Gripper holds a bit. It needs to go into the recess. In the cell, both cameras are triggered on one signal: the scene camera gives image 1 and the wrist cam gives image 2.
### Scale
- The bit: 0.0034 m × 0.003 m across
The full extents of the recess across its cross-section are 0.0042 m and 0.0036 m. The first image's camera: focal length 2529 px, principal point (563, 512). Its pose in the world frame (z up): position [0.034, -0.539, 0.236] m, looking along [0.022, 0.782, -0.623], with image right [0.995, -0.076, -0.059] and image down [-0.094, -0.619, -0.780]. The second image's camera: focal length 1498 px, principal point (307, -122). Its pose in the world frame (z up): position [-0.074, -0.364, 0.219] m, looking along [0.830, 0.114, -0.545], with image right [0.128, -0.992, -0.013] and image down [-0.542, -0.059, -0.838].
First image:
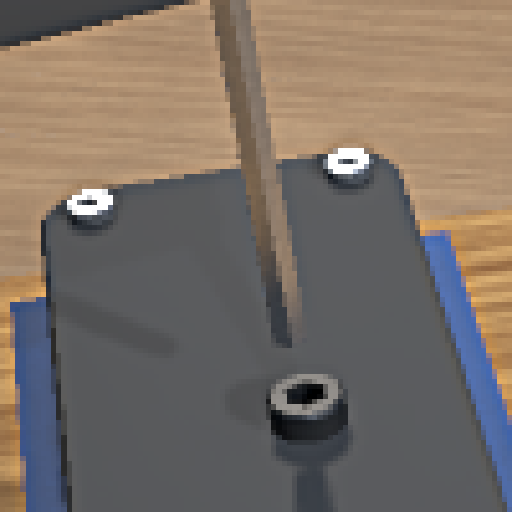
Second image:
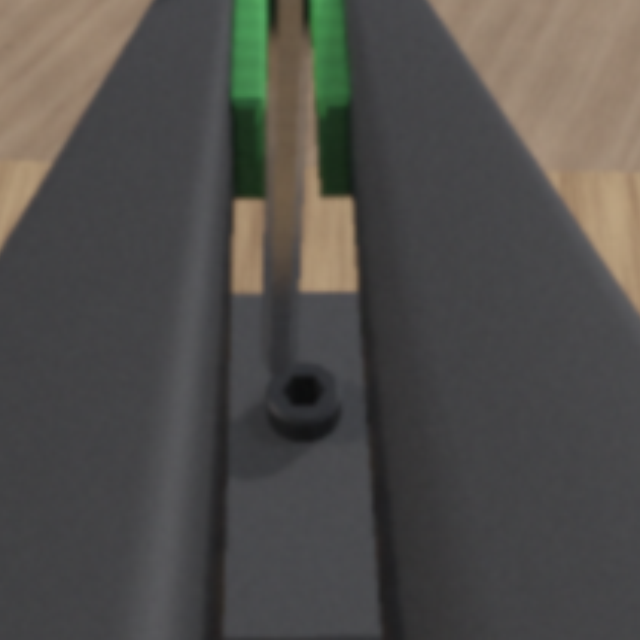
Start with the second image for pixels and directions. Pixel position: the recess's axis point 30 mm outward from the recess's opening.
(298, 156)
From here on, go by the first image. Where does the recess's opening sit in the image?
(305, 393)
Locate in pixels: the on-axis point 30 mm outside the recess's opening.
(261, 104)
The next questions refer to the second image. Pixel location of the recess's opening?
(303, 390)
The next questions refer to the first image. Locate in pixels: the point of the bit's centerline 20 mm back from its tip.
(256, 152)
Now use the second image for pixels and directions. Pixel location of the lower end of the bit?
(278, 361)
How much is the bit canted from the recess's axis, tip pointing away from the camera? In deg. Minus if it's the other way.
1
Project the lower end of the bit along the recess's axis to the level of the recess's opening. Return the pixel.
(280, 395)
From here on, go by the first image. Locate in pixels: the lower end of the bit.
(290, 338)
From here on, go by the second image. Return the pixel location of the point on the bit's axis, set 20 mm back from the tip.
(283, 210)
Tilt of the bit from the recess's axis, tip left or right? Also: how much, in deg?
Left, 2°
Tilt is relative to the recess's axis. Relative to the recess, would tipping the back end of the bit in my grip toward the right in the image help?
No
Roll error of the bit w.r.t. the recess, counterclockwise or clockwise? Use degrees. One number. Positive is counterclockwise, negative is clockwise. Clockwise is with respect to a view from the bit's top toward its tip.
1
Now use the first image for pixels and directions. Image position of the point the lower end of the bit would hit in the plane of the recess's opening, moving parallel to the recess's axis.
(297, 381)
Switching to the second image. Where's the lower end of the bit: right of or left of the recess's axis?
Left
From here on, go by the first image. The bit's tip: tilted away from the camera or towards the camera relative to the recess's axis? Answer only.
Away
